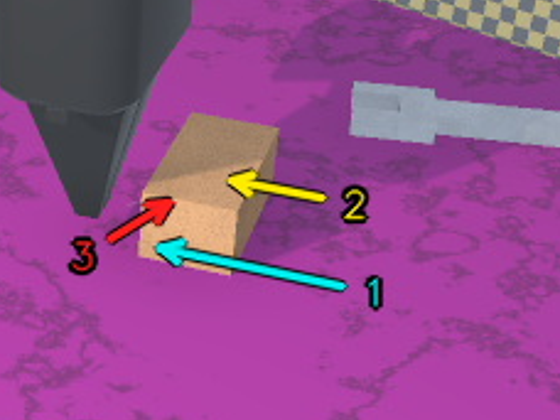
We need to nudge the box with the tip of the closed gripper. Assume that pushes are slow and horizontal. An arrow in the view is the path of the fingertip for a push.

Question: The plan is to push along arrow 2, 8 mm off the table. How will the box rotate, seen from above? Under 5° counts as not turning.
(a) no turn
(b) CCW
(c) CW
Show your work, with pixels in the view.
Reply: The push goes from [322, 198] to [231, 180].
In the view, it goes mostly left.
The center of mass is at [210, 190]. Projected to the push's height, it's at [209, 205].
The push's line passes above the center of mass.
Pushing left, above the center of mass, turns it counterclockwise.
Answer: b
